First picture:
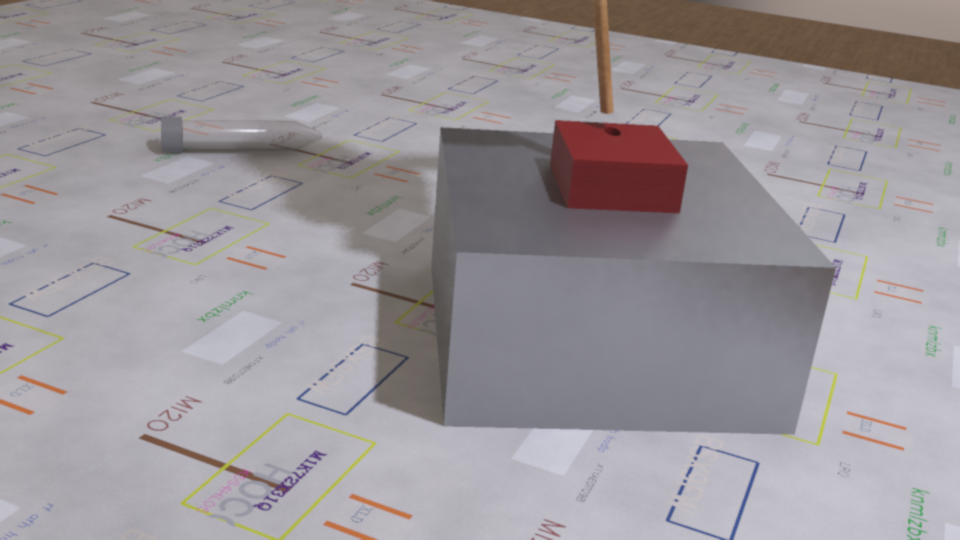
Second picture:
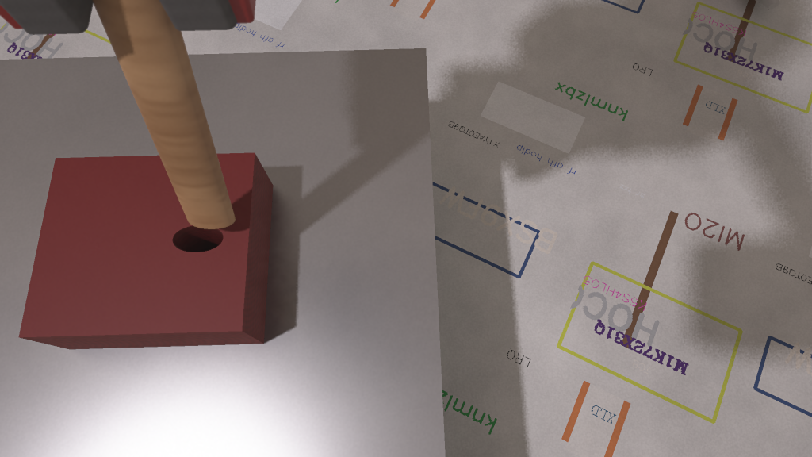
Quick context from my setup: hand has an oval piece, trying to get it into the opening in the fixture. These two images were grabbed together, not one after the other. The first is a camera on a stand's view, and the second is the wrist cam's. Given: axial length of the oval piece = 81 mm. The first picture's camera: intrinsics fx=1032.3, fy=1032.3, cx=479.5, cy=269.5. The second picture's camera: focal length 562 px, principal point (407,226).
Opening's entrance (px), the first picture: (612,131)
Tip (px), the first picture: (607,111)
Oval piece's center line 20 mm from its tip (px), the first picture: (604,67)
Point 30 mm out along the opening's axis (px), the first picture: (621,65)
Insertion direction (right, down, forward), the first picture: [-0.08, 0.90, 0.42]
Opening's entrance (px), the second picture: (197,238)
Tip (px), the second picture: (211,219)
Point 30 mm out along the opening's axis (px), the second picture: (146,192)
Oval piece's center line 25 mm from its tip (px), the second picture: (189,158)
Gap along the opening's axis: 7 mm
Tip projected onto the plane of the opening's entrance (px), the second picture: (220,229)
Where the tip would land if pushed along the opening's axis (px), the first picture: (604,127)

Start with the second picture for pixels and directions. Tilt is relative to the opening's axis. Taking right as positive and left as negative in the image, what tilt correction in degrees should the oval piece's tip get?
7°

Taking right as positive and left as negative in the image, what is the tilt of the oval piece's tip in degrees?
-7°

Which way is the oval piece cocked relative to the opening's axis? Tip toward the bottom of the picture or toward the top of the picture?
Down

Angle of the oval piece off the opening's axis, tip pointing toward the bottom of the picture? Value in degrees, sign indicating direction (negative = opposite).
+10

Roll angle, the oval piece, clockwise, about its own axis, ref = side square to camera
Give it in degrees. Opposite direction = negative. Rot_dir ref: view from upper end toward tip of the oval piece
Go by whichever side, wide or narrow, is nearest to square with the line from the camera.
+24

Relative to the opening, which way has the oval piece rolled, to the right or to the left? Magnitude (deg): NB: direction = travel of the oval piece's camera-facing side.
0 degrees
